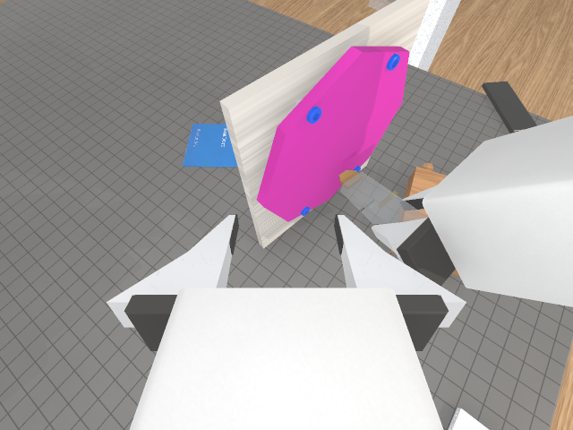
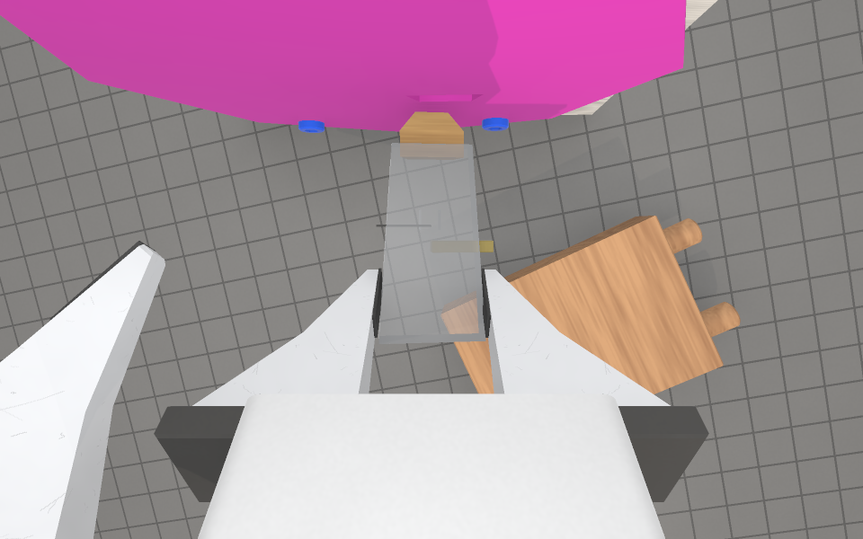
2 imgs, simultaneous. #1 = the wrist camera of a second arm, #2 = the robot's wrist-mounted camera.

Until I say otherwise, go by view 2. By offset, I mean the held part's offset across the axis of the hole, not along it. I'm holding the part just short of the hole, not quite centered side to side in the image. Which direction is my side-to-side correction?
Rightward.
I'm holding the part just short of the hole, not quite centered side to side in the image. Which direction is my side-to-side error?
Leftward.
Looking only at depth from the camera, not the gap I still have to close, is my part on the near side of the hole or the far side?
It's on the far side.
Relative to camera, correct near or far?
Near
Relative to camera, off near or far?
Far
